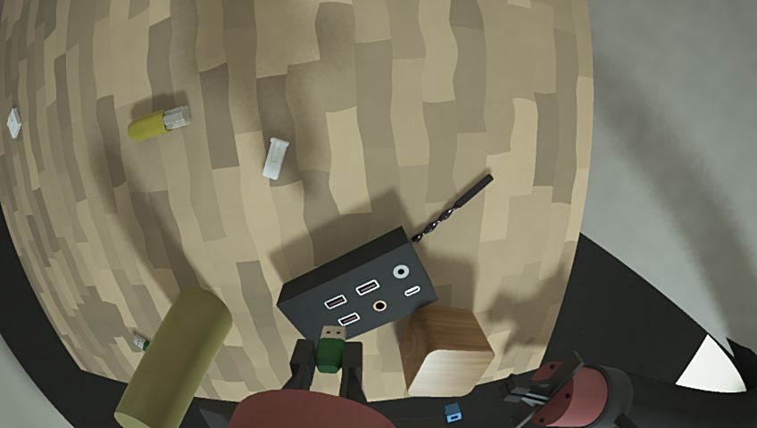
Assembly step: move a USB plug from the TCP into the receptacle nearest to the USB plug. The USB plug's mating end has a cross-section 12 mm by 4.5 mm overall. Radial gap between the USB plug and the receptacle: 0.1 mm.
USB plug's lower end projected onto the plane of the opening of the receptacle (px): [336, 295]
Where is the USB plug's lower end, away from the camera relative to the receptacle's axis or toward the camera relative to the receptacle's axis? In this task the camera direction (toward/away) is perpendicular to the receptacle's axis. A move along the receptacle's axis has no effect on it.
Toward
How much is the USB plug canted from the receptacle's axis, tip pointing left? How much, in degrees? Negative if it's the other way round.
-4
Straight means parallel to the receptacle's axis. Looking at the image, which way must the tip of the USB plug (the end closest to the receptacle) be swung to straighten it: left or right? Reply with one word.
left
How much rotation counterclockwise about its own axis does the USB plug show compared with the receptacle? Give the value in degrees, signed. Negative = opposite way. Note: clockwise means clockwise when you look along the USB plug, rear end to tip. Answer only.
-28
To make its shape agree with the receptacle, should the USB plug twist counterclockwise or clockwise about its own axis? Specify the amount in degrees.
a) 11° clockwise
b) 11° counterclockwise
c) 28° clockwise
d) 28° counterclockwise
d
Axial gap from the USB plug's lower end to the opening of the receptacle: 0.0310 m
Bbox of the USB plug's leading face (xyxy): [323, 325, 346, 332]
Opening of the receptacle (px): [335, 302]
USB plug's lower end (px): [334, 329]
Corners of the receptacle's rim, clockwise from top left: [325, 303], [341, 295], [345, 300], [329, 308]
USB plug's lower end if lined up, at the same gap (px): [333, 335]
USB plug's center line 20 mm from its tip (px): [330, 354]
